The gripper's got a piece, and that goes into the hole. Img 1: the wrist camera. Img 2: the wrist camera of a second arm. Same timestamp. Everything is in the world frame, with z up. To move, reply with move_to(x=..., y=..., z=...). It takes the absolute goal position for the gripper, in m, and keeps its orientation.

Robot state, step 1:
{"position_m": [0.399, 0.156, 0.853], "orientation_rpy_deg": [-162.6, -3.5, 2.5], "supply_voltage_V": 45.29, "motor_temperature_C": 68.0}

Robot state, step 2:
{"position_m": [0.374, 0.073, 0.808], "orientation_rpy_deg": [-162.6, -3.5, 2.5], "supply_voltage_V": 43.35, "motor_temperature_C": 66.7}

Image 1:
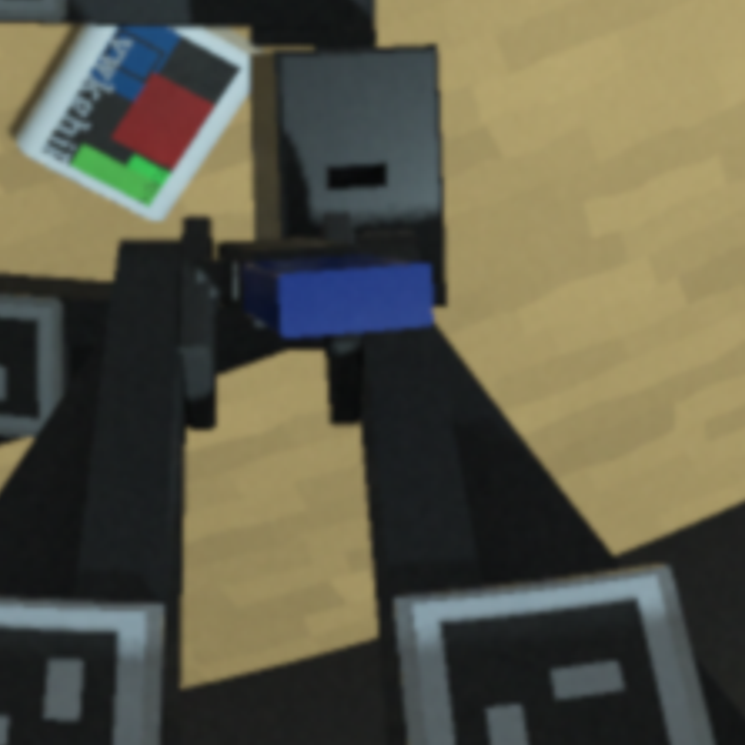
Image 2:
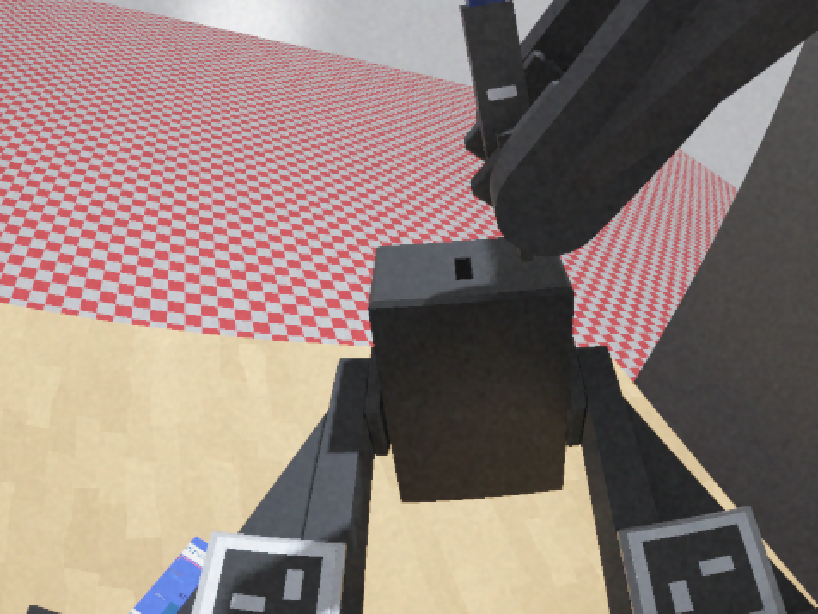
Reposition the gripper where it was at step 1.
move_to(x=0.399, y=0.156, z=0.853)
